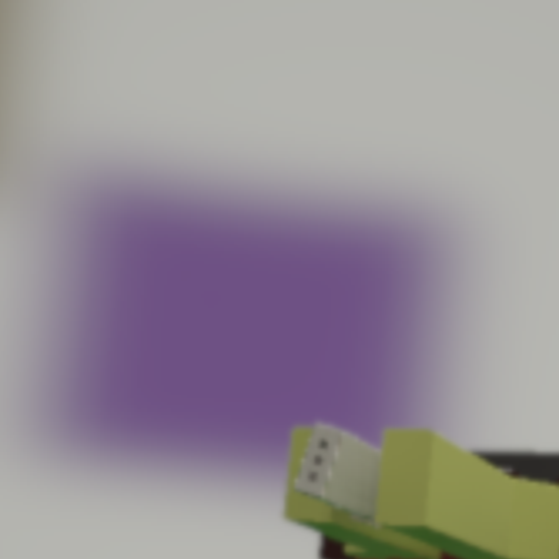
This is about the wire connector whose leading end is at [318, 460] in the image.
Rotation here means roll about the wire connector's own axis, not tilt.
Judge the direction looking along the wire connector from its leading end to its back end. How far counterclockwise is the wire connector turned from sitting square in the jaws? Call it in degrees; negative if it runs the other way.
-14
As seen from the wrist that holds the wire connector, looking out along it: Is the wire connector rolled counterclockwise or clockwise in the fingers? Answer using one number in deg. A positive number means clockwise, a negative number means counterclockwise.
-14
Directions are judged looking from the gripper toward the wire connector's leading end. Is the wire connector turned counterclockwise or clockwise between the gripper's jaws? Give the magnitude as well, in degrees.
14° counterclockwise
